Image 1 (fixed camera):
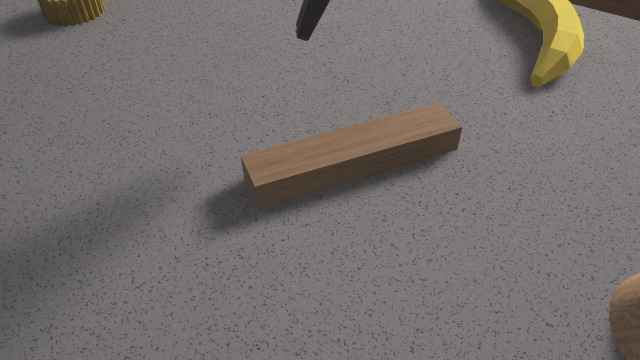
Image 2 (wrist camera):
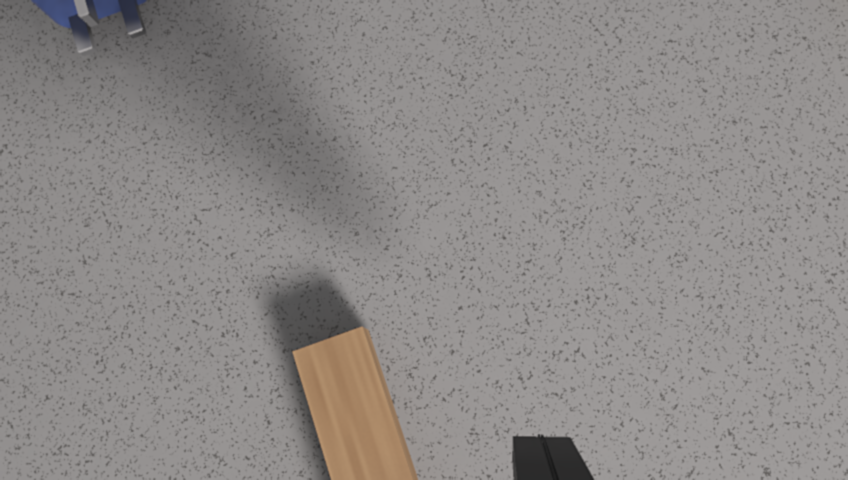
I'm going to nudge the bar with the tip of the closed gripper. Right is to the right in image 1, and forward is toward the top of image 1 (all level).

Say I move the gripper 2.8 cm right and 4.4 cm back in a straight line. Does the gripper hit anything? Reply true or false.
false
